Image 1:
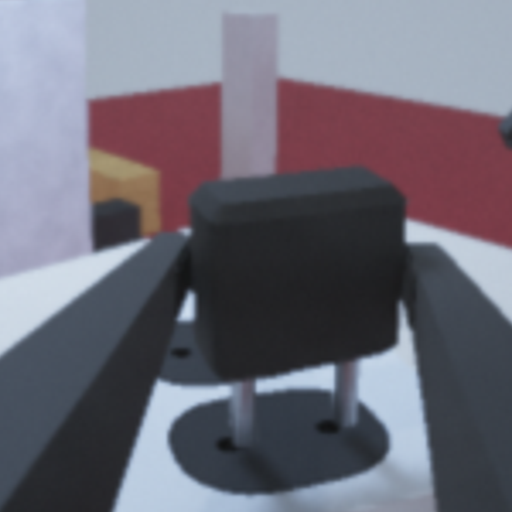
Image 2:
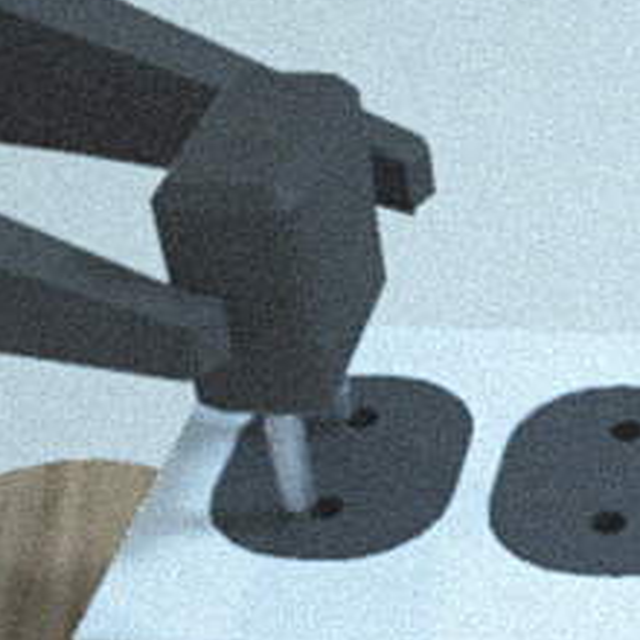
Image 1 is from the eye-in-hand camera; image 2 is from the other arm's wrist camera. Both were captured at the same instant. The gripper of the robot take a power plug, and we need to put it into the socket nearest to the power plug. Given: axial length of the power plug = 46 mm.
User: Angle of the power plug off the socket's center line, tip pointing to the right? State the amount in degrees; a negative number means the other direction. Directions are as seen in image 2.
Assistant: -1
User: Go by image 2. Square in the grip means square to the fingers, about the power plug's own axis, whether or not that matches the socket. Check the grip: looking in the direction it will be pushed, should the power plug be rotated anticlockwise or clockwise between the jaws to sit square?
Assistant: It should be rotated clockwise between the jaws.
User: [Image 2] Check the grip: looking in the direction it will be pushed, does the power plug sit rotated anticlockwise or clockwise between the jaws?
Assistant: It sits rotated anticlockwise between the jaws.
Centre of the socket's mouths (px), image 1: (279, 436)
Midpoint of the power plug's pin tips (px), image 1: (295, 432)
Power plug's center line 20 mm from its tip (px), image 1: (296, 334)
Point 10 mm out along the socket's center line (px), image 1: (280, 389)
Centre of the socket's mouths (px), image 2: (344, 461)
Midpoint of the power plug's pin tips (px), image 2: (318, 458)
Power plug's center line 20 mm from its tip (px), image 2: (293, 325)
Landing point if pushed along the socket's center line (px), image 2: (320, 470)
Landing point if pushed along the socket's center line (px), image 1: (295, 441)
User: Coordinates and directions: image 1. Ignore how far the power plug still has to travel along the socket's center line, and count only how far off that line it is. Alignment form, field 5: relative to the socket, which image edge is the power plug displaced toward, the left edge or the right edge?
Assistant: Right edge
